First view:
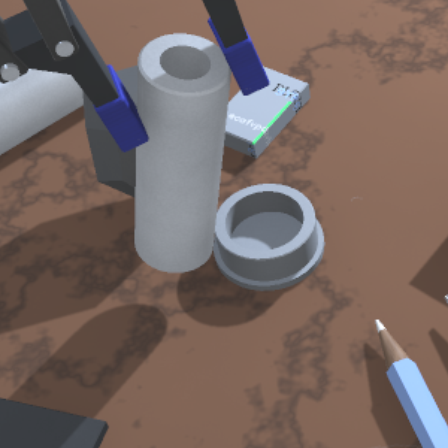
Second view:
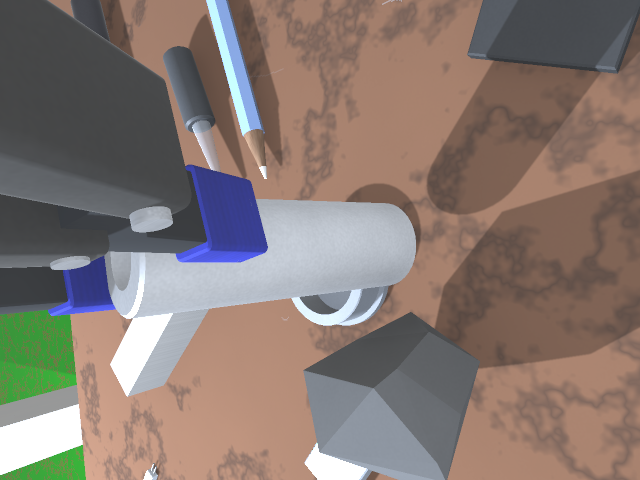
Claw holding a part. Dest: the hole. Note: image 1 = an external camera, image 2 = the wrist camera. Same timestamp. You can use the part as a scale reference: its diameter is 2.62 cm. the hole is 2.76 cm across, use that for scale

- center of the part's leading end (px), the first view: (174, 242)
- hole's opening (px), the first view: (264, 220)
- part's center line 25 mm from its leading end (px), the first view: (177, 192)
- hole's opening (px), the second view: (321, 277)
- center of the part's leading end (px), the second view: (383, 244)
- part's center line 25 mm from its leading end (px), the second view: (323, 247)
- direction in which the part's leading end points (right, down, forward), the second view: [0.77, -0.03, 0.64]
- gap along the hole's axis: 0.56 cm
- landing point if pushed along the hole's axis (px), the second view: (392, 243)
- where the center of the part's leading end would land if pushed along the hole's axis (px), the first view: (177, 253)
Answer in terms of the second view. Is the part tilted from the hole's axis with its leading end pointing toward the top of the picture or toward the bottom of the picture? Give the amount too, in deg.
2 degrees down
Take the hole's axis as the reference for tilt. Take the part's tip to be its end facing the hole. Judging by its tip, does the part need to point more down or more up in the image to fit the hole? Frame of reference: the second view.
up
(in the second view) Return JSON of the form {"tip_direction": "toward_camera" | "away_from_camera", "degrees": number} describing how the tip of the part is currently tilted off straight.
{"tip_direction": "toward_camera", "degrees": 13}
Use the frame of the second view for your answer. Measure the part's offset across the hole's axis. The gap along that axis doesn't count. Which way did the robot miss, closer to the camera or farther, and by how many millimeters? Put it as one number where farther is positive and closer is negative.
-31.1 mm
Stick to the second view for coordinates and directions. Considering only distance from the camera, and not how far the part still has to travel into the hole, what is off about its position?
It is too close to the camera
